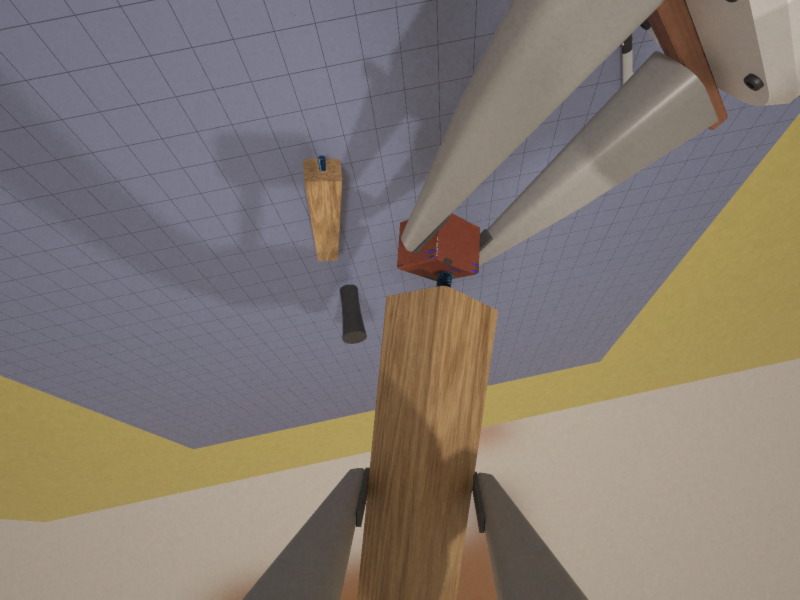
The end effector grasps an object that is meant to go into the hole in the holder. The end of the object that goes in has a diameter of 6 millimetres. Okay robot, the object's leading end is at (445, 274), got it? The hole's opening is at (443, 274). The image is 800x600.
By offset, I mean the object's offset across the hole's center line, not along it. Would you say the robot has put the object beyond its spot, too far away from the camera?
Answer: No
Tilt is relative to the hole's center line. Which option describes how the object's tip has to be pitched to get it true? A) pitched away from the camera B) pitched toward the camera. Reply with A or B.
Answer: B
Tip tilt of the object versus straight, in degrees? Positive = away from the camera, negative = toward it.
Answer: +4.4°
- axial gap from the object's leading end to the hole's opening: 1.6 mm
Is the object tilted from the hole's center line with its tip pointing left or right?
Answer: right
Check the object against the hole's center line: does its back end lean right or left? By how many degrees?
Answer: 4.0 degrees left
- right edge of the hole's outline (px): (451, 274)
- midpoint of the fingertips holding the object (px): (420, 476)
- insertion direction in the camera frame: [0.07, -0.97, 0.22]
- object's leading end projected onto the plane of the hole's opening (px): (445, 270)
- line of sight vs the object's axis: 69.4 degrees
